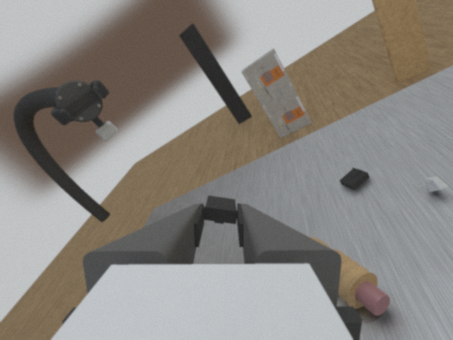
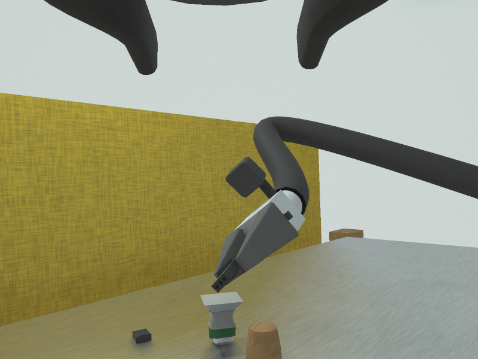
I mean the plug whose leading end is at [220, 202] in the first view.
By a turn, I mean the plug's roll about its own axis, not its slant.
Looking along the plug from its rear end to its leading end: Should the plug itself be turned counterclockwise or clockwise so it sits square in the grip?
Counterclockwise

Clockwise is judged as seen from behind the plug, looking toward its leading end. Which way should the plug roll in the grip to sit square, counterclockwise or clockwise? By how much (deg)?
Counterclockwise, 9°

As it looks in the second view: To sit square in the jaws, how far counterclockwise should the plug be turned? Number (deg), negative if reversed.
-9
